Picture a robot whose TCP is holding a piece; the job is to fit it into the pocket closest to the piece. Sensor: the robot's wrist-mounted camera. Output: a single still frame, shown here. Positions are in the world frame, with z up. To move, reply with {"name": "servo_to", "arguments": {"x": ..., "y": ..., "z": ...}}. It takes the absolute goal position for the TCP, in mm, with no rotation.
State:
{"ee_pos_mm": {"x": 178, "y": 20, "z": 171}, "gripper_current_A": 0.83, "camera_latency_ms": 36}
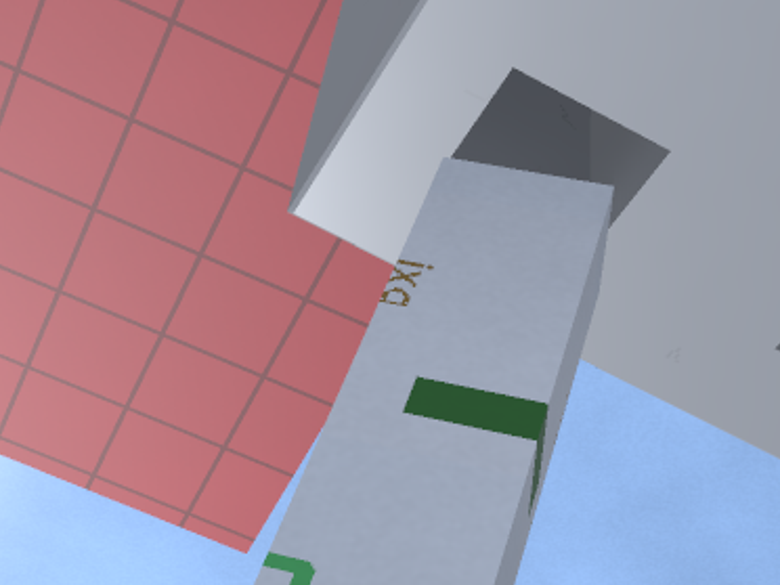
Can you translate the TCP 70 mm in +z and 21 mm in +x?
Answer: {"name": "servo_to", "arguments": {"x": 199, "y": 20, "z": 241}}
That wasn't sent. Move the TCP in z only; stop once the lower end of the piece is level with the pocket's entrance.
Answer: {"name": "servo_to", "arguments": {"x": 178, "y": 20, "z": 160}}
